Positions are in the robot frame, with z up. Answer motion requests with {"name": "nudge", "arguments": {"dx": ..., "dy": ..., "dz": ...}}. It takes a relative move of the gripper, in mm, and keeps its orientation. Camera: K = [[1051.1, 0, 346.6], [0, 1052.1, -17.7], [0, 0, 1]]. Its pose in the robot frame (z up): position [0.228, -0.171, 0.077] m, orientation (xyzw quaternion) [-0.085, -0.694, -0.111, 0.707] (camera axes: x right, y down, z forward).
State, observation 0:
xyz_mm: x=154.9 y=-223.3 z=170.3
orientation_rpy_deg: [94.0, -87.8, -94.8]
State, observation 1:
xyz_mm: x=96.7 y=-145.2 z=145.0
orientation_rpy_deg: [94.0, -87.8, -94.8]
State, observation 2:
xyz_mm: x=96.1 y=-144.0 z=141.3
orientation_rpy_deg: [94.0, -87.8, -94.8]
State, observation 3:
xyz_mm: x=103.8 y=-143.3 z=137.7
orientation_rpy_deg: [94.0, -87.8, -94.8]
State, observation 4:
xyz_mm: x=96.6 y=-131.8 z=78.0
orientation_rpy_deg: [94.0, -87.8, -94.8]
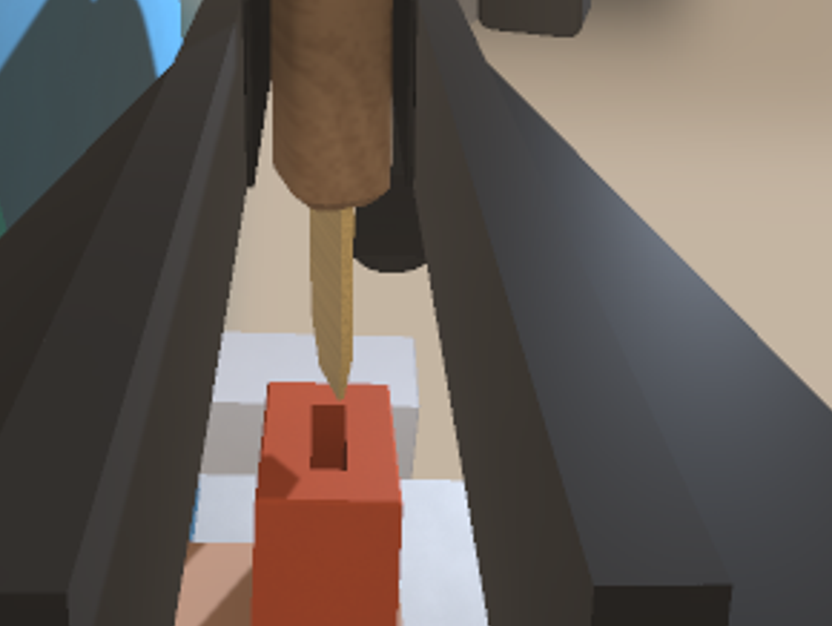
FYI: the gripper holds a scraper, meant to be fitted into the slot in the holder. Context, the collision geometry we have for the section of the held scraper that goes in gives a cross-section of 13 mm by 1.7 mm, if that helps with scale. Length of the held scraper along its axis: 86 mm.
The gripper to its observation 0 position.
{"name": "nudge", "arguments": {"dx": 58.3, "dy": -91.5, "dz": 92.3}}
